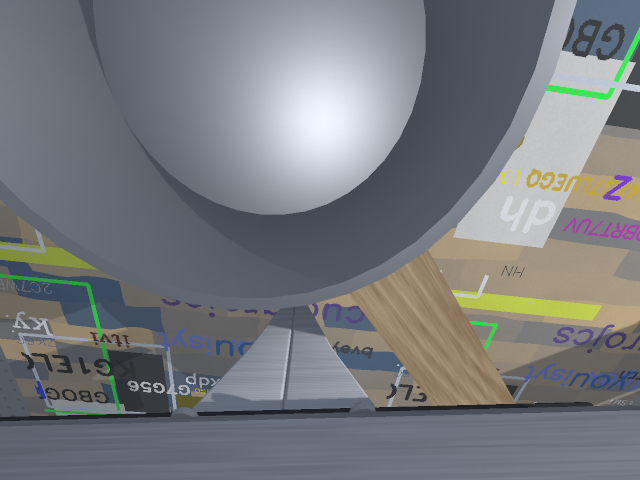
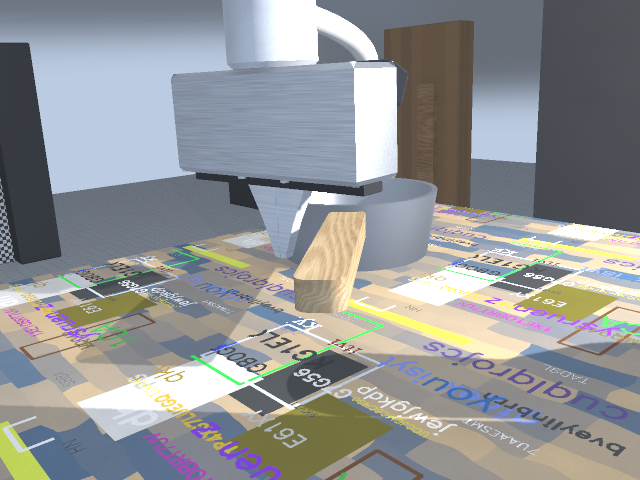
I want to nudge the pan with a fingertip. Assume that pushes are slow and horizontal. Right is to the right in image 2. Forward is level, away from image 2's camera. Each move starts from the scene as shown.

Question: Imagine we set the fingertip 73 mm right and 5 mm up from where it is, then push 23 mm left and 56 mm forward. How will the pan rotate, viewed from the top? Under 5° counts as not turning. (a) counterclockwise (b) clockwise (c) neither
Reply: a

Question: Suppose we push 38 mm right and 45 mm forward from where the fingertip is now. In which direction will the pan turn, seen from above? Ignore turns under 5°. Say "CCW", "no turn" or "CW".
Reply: no turn

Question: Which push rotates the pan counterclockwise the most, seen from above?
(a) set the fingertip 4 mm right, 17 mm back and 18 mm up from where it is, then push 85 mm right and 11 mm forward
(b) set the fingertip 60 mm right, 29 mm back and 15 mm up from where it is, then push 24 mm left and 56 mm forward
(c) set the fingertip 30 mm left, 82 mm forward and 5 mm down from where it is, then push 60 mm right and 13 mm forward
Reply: (a)

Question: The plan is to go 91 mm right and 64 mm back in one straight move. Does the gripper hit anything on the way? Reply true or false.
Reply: true

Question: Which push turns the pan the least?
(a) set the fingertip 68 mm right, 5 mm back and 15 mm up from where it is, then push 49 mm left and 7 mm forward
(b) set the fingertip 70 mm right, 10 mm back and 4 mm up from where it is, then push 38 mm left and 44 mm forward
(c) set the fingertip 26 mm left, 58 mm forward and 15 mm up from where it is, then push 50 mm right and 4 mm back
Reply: (c)

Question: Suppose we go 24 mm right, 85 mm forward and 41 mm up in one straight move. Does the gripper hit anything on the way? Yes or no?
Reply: Yes
